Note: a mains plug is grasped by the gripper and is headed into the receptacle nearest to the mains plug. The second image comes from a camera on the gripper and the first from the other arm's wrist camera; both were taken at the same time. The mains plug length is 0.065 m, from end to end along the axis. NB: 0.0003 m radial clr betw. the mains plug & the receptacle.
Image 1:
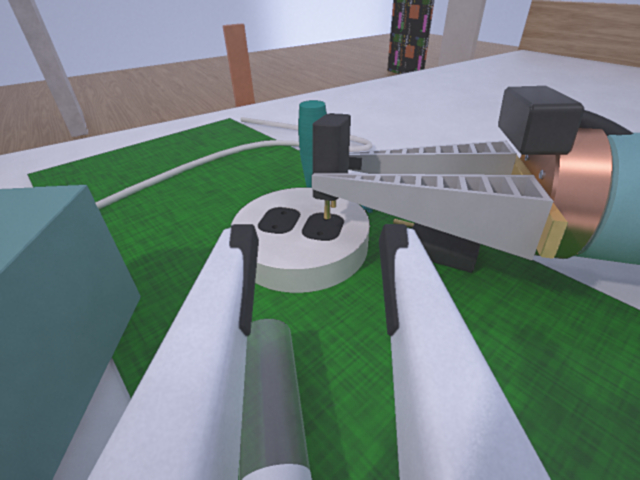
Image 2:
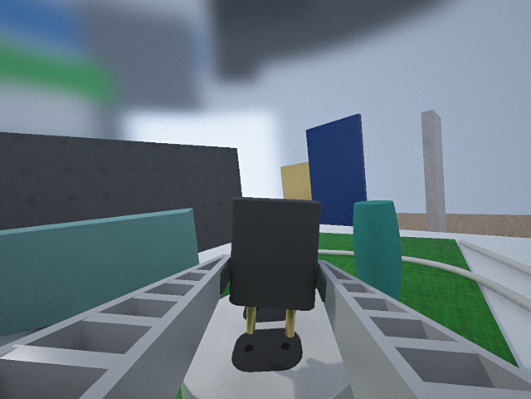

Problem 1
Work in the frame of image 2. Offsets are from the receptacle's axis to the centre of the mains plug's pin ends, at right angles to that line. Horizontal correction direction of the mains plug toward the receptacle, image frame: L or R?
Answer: L
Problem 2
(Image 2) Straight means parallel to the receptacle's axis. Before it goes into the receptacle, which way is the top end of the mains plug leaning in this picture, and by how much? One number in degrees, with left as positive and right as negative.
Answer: -8°
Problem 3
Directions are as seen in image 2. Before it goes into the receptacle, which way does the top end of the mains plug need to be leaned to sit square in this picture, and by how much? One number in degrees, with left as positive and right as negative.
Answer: 8°
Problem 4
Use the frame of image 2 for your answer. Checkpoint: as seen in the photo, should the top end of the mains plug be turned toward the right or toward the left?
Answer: left
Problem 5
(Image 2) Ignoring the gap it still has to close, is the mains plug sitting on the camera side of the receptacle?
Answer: Yes
